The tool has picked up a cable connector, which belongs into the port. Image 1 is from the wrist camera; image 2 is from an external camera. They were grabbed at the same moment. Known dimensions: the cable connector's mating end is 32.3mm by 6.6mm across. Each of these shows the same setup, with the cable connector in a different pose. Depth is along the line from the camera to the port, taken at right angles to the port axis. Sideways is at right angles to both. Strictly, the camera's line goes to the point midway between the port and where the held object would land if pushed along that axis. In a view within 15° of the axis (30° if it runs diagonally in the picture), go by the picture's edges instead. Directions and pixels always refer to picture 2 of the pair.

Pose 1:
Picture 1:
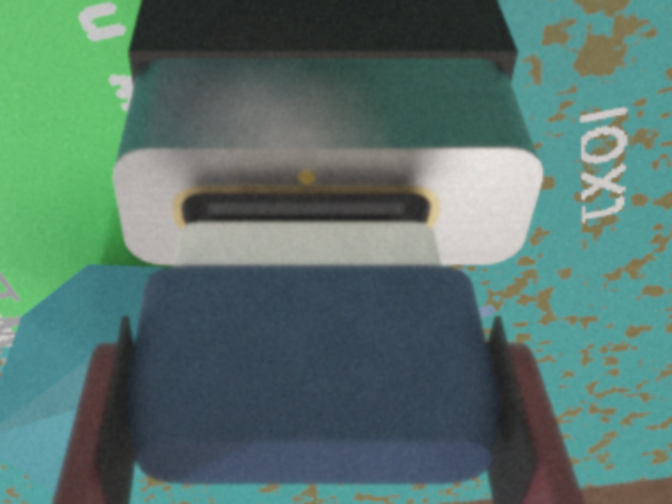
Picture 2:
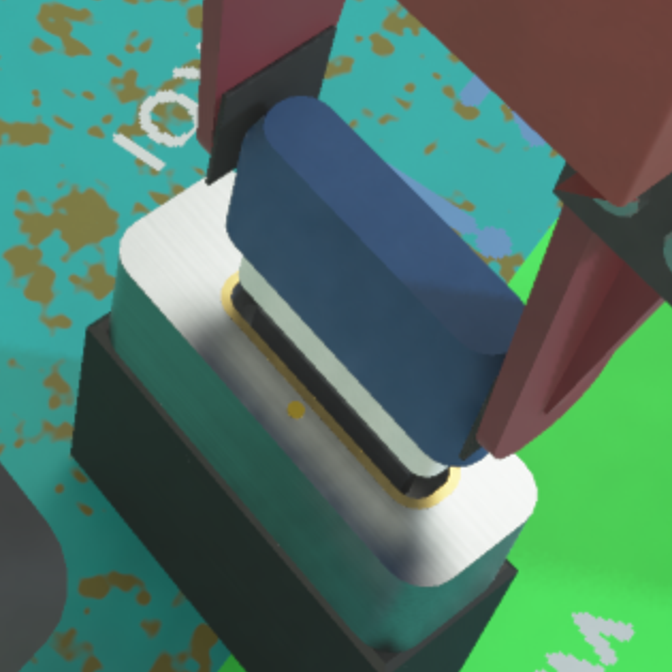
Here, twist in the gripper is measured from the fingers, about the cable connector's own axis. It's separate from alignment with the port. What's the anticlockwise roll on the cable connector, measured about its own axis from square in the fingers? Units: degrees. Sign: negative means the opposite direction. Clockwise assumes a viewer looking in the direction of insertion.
0

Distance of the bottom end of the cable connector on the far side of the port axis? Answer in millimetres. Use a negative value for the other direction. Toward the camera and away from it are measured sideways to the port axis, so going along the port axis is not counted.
0.0

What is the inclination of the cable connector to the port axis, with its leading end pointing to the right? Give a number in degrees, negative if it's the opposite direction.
0

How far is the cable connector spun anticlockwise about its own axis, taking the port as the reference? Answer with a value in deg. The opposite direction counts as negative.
0

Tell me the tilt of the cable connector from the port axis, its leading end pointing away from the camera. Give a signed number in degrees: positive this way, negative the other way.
0

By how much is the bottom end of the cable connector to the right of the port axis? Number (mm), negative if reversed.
0.0

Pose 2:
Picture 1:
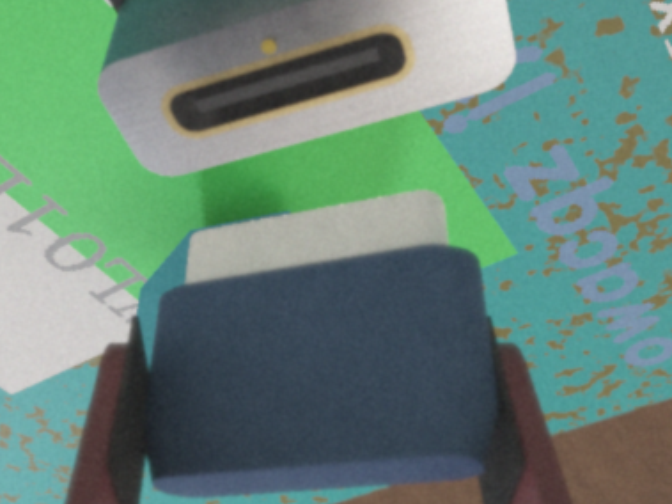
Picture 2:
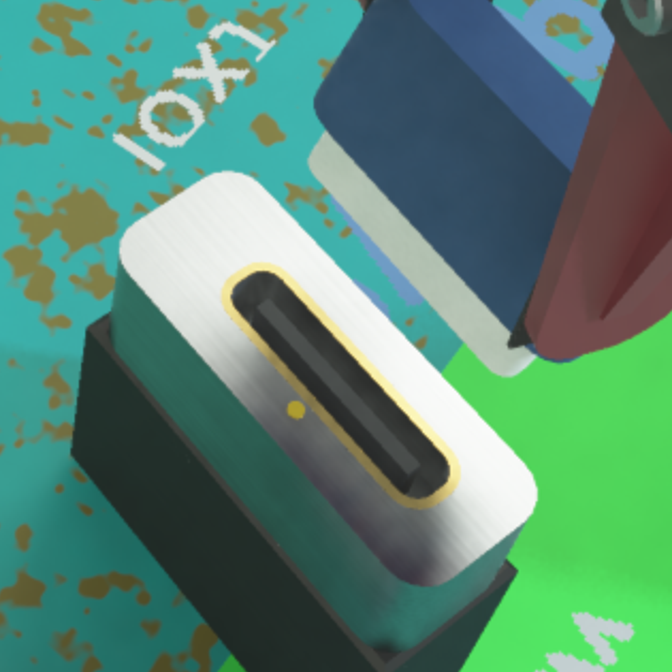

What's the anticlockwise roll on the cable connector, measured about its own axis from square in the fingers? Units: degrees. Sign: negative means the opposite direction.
21

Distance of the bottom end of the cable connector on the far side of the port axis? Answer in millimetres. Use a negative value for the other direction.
7.5

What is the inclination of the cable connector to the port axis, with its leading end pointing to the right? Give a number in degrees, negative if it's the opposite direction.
-11

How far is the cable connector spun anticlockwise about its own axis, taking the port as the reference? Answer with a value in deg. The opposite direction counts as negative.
2

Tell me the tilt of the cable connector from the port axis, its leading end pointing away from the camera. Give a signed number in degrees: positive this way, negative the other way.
-7

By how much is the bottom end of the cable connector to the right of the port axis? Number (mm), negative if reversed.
3.6

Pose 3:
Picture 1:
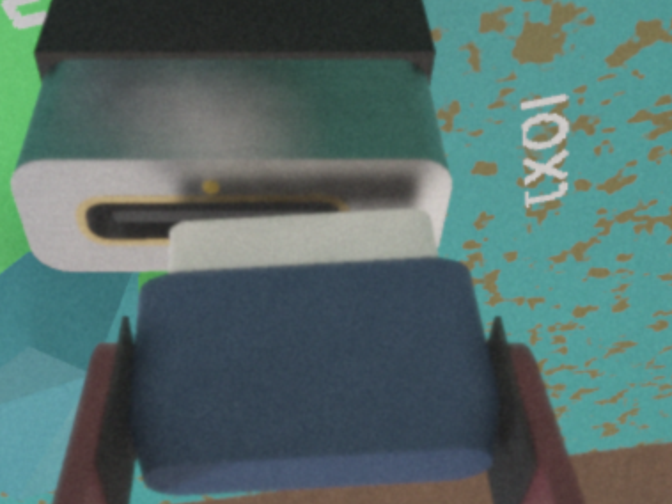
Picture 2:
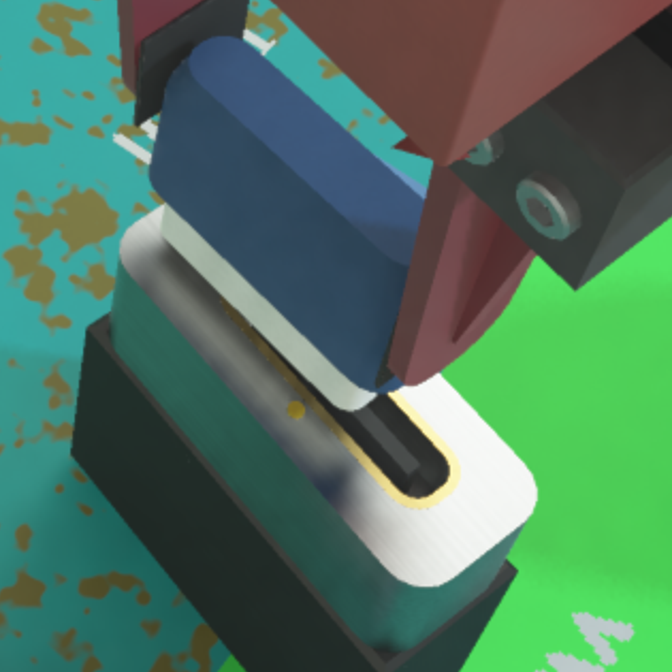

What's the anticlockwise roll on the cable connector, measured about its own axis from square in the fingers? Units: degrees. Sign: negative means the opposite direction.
2

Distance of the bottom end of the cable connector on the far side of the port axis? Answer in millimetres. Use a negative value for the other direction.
4.7

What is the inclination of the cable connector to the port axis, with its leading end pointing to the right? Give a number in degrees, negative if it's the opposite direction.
-1

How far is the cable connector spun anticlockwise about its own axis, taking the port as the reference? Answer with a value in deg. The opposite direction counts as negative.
3

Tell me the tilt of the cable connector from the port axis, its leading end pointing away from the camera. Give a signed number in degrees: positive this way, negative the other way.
-5

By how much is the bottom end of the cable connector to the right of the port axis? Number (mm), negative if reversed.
-10.2
